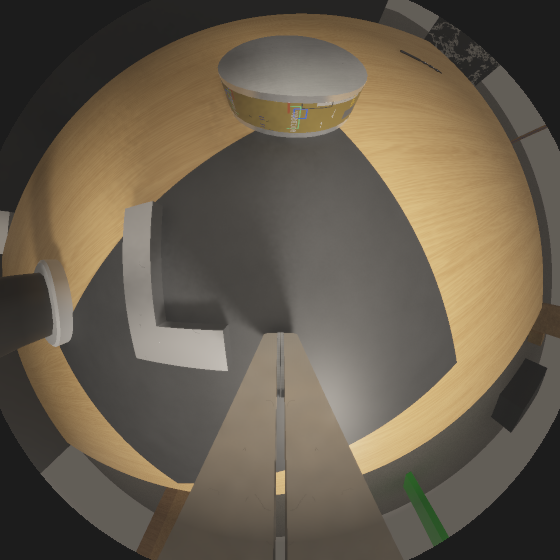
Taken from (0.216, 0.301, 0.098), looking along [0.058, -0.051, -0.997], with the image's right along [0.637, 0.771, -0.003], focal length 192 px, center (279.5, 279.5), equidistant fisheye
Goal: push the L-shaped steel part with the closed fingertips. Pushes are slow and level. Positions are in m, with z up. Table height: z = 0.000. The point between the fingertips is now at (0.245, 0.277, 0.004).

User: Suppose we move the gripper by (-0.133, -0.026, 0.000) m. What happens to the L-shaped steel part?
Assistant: It slides, and turns counterclockwise by about 25° (seen from above).

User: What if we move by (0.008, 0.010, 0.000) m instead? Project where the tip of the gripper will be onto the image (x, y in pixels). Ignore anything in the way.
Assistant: (304, 337)

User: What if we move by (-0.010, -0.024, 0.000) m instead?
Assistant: (235, 350)
